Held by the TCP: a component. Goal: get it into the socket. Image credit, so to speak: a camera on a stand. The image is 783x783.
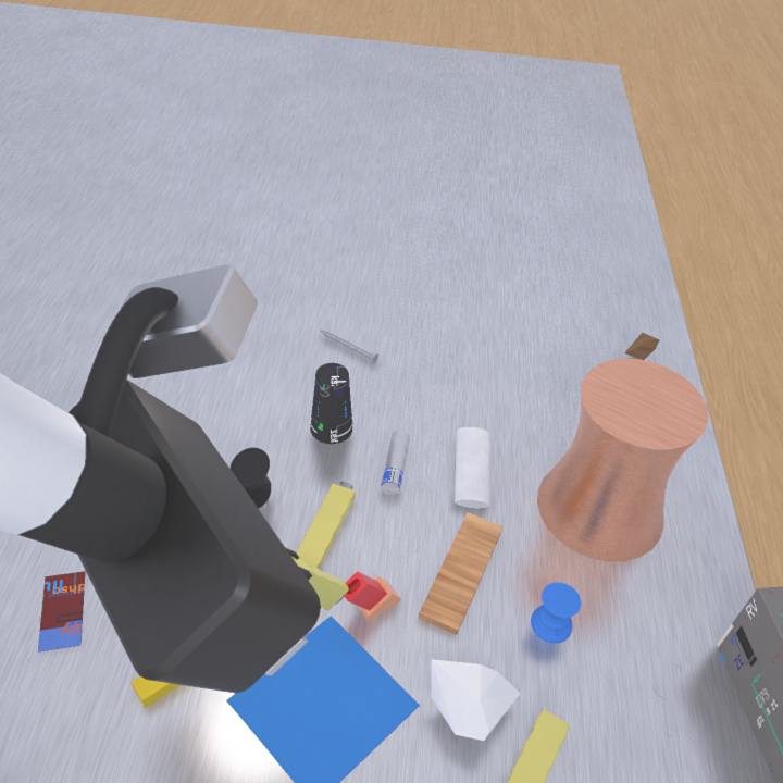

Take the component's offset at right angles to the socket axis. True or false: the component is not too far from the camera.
False
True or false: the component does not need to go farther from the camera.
True
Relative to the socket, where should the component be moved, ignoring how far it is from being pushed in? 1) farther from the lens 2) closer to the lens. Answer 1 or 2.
2
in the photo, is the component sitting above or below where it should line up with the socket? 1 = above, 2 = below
2
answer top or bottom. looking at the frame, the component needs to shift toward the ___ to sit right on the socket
top
